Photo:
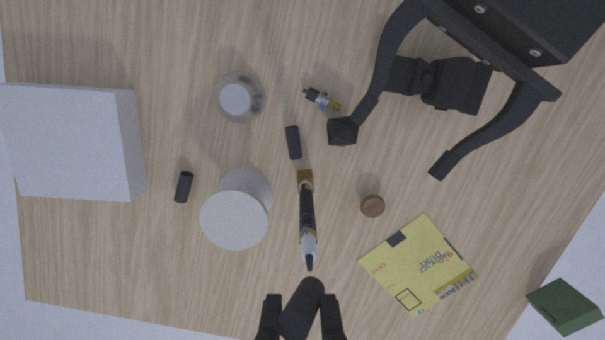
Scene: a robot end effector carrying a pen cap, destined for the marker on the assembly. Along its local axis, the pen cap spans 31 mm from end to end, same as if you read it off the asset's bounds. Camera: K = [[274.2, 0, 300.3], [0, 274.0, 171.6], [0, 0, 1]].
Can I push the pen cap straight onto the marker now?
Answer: Not yet. Tilt the pen cap's tail end 16 deg right and 16 deg away from the camera, pivoting on its leading end. Move the pen cap 0.7 mm left and 1.8 mm towards the camera. Then guide it straight on.
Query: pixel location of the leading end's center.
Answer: [312, 288]
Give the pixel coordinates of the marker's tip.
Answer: [309, 269]
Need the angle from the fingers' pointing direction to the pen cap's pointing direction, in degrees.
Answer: 21 deg
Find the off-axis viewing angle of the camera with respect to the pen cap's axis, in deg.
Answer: 30 deg
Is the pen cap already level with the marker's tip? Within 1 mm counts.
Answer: no
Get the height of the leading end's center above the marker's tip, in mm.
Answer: 11.9 mm
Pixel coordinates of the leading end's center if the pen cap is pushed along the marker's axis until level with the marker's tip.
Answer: [311, 272]
